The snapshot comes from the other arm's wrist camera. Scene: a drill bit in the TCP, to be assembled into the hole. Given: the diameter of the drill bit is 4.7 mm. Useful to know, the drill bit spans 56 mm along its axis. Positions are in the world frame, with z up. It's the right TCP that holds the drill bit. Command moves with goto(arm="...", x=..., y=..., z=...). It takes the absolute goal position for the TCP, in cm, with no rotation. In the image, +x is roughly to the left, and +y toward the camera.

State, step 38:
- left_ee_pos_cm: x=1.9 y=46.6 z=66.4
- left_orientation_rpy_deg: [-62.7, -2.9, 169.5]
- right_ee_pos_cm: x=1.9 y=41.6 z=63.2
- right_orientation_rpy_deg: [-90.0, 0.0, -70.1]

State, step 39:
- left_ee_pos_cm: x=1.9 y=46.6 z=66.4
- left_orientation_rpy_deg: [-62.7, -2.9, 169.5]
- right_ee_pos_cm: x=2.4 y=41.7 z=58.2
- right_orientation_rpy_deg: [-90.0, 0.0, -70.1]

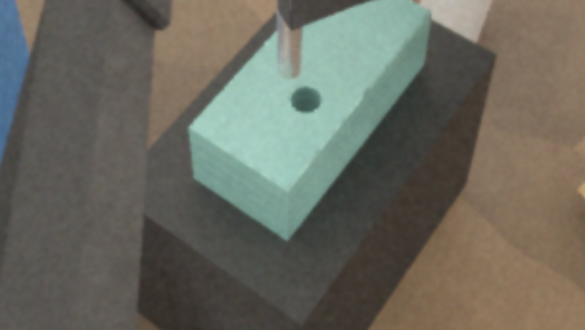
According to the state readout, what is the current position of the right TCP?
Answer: x=2.4 y=41.7 z=58.2

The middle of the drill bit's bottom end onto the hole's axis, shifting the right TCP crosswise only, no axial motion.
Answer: goto(arm="right", x=2.1, y=41.6, z=58.2)
